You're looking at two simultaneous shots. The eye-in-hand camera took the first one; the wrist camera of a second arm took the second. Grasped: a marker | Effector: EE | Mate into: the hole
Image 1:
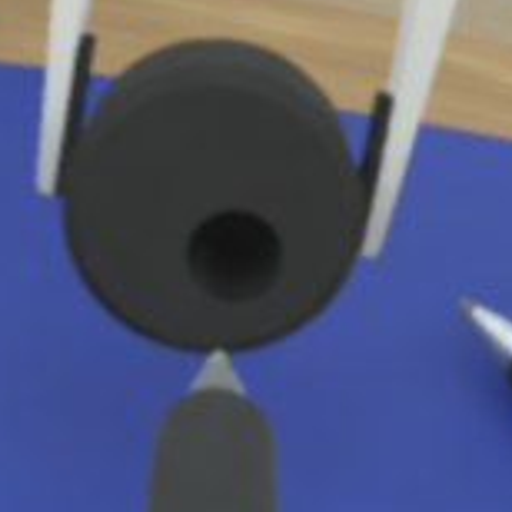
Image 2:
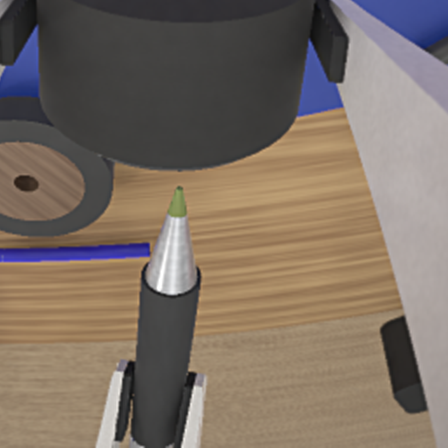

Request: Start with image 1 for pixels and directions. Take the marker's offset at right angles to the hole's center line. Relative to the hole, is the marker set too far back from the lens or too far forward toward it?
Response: Too far back from the lens, 4.3 mm.
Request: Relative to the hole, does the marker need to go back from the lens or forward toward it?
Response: Forward toward the lens, 4.3 mm.
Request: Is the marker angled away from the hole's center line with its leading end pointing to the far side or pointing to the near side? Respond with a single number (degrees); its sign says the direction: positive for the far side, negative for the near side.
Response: 0.0
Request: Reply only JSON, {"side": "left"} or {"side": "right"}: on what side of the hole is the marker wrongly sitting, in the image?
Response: {"side": "left"}
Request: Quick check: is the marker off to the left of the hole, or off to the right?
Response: It's off to the left.
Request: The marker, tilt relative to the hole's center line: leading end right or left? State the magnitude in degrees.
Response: 0.0°
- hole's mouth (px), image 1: [234, 256]
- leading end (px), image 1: [218, 355]
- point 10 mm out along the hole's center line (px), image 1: [234, 280]
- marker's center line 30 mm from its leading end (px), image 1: [213, 469]
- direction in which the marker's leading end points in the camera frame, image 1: [0.14, -0.46, 0.88]
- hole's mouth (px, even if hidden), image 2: [194, 88]
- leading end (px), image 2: [179, 188]
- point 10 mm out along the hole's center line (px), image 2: [190, 137]
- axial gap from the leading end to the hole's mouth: 0.0250 m
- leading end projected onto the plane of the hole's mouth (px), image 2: [188, 74]
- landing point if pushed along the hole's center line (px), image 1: [221, 286]
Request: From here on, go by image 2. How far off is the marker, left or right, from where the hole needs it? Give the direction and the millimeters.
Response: 1.1 mm left
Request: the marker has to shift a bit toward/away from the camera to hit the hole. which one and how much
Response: toward, 4.5 mm
